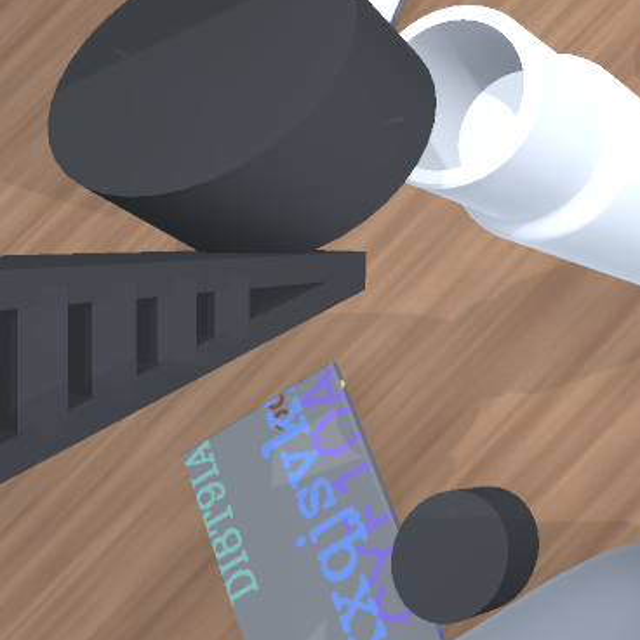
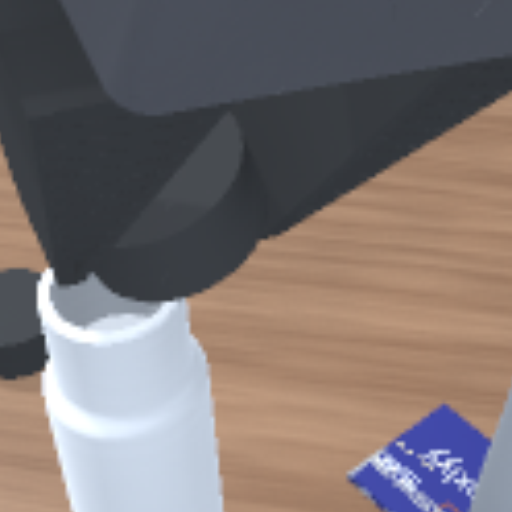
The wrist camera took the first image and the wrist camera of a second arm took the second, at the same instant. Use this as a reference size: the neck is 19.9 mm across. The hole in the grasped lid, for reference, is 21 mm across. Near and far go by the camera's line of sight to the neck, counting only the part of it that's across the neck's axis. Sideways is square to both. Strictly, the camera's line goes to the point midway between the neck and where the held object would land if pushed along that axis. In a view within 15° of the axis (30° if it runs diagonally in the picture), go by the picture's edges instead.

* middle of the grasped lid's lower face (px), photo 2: (177, 225)
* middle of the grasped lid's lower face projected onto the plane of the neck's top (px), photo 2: (184, 286)
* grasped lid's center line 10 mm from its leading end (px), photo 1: (219, 73)
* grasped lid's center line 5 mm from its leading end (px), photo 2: (164, 200)
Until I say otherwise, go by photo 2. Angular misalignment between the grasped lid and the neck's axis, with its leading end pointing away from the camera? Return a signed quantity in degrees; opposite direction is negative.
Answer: 5
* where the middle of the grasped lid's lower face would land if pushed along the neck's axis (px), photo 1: (389, 174)
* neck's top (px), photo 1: (449, 93)
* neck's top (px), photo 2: (109, 286)
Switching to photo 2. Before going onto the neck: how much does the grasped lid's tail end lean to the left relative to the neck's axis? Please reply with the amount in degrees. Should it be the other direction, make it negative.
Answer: 15
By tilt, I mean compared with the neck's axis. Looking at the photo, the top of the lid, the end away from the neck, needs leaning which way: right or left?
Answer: right
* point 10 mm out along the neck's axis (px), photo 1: (381, 55)
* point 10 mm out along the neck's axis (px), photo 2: (100, 232)
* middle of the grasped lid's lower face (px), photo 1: (305, 141)
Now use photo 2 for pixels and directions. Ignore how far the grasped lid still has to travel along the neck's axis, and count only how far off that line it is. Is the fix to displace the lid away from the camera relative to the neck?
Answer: Yes
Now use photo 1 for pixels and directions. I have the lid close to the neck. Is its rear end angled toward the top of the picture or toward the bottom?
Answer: Top
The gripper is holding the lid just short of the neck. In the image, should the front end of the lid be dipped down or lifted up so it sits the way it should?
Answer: up
